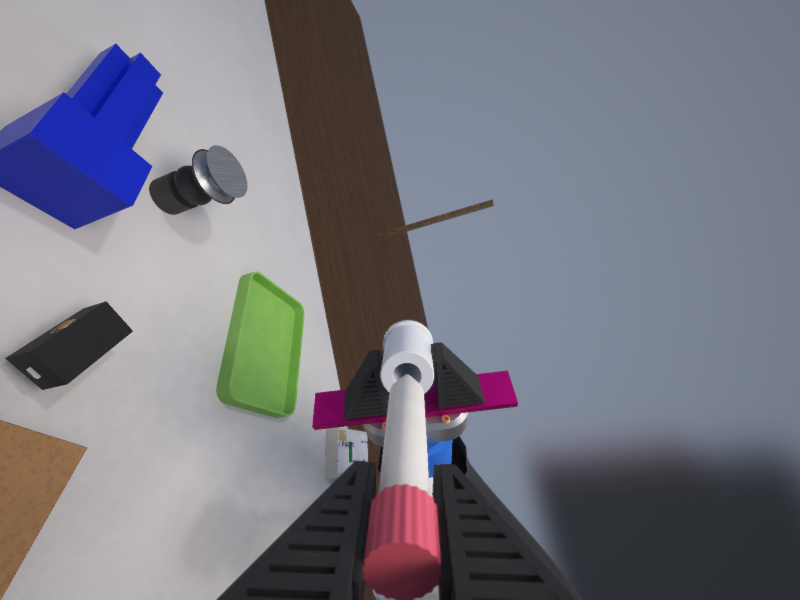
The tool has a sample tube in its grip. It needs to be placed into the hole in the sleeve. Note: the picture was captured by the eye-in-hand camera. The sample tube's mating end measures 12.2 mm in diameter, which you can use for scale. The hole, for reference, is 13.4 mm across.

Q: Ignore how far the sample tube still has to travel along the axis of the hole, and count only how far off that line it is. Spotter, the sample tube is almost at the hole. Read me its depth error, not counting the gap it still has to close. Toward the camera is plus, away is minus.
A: +12.6 mm

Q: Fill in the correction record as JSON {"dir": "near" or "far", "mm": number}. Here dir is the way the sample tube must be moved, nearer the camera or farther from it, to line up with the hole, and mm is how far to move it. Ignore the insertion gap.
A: {"dir": "far", "mm": 12.6}
